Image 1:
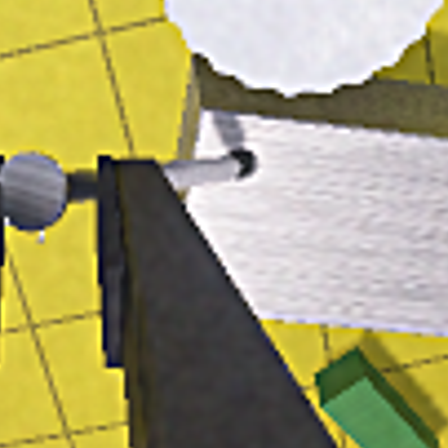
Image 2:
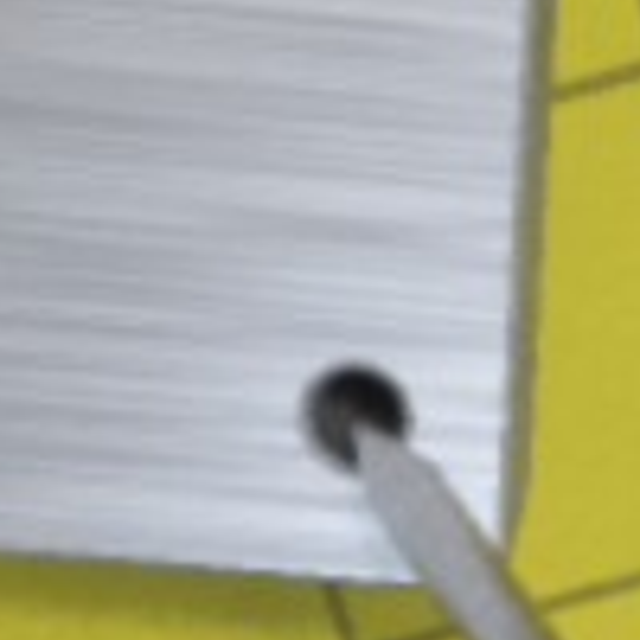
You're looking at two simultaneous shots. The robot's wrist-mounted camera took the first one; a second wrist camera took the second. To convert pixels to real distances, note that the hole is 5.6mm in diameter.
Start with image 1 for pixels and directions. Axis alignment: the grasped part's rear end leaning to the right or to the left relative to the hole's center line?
left
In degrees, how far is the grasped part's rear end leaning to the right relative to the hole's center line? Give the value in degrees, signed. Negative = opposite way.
-20
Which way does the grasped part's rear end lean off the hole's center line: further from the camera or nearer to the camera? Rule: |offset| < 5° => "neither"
nearer
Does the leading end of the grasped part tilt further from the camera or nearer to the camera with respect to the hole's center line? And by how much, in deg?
29° further
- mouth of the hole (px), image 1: (240, 164)
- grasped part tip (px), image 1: (239, 167)
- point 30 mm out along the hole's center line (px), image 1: (257, 246)
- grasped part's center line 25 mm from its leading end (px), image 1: (187, 173)
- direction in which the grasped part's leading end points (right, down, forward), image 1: [0.48, -0.05, 0.87]
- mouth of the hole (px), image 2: (355, 419)
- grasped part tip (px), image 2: (358, 424)
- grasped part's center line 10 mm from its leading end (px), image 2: (426, 520)
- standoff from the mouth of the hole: 1.2 mm
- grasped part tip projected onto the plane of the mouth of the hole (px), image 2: (360, 419)
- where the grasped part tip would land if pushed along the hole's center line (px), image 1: (239, 164)
